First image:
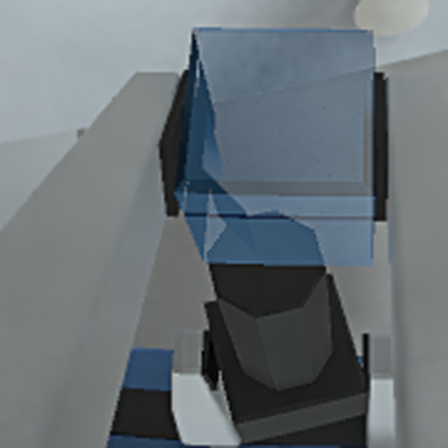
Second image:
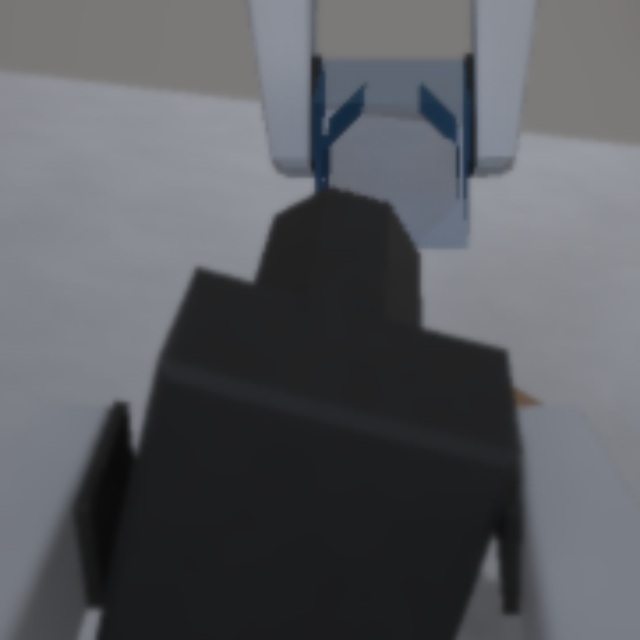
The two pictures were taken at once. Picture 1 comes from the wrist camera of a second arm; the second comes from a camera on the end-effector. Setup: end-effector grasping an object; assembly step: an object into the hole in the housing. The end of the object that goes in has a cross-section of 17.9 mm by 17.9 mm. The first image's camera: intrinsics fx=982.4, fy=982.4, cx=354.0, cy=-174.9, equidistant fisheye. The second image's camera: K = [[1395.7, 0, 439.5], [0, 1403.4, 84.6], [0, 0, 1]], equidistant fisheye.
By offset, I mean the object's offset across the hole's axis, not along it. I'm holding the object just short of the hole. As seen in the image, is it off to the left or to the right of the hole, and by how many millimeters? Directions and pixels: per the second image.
To the left, 5.7 mm
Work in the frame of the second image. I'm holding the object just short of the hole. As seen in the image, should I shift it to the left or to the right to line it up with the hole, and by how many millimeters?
To the right, 5.7 mm
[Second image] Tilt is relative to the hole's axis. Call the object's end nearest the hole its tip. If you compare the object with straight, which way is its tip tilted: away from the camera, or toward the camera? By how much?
Away from the camera, 3 degrees
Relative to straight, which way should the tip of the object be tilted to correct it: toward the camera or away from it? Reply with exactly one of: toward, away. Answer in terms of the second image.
toward
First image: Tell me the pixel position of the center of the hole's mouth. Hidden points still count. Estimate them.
[290, 189]
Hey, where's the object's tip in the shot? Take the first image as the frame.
[265, 261]
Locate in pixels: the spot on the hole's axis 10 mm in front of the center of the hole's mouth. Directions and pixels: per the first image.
[294, 217]
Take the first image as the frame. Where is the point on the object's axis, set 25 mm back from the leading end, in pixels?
[276, 312]
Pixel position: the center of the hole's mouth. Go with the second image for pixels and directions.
[391, 177]
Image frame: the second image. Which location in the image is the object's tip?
[339, 262]
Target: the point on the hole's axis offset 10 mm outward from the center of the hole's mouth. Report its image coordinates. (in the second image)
[390, 203]
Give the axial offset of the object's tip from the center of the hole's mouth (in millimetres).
29.7
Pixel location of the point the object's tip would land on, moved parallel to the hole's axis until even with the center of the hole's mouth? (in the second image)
[350, 177]
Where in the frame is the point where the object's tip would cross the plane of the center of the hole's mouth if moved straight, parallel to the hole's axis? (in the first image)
[247, 188]
